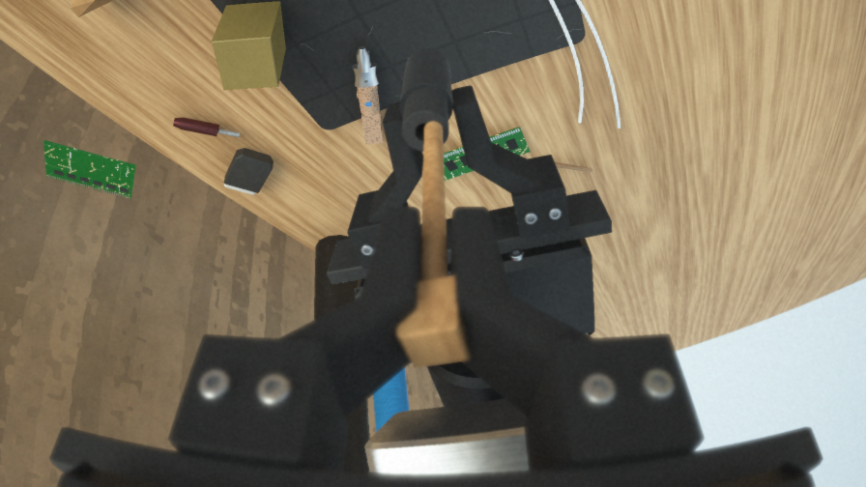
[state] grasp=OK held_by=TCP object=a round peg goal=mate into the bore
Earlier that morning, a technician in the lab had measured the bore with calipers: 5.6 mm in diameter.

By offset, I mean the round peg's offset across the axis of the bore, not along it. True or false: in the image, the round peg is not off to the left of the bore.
True
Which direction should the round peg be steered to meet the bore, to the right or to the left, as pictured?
It should be steered to the left.
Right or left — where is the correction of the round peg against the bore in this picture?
Left
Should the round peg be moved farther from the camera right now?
Yes
